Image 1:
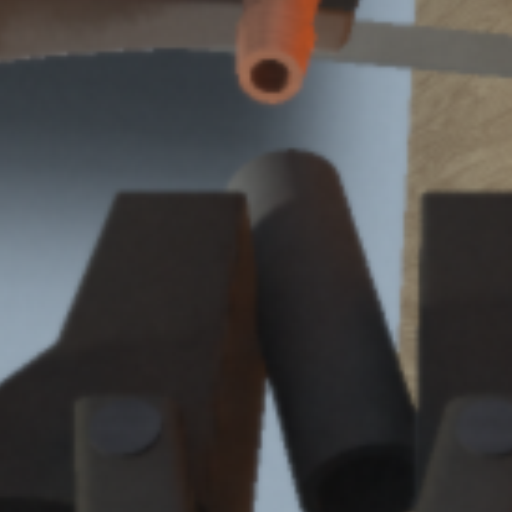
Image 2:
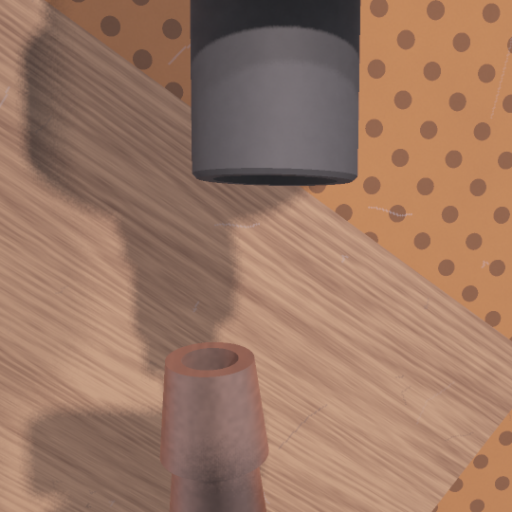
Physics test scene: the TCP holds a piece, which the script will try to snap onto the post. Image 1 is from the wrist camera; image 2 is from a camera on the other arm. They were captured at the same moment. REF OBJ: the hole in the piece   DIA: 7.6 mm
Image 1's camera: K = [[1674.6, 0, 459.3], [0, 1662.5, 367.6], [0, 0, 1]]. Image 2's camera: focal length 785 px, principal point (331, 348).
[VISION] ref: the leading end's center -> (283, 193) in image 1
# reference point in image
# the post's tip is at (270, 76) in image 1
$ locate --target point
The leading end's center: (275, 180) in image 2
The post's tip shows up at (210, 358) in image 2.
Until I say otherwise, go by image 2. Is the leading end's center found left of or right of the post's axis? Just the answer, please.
right
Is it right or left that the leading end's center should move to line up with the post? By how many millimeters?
left, 4.4 mm
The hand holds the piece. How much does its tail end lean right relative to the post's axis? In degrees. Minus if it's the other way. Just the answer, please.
+2
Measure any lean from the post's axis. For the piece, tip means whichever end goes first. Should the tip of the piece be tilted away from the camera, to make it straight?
Yes
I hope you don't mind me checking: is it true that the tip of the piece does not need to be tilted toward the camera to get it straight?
Yes
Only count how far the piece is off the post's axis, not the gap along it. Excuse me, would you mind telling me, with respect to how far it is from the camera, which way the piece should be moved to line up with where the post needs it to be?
Nearer the camera
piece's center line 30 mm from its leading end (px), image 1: (357, 454)
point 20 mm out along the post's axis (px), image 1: (252, 214)
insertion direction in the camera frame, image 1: [-0.01, -0.68, 0.73]
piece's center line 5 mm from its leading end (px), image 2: (275, 96)
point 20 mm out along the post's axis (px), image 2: (192, 16)
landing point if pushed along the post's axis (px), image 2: (277, 342)
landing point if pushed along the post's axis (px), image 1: (290, 121)
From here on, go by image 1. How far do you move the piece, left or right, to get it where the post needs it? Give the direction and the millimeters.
2.3 mm left
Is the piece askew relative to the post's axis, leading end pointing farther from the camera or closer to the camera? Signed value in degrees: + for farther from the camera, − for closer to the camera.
-2
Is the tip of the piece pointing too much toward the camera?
Yes
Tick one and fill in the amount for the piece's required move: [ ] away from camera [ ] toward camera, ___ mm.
Toward camera, 4.5 mm
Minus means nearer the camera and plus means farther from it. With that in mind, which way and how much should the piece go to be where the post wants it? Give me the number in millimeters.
-4.5 mm
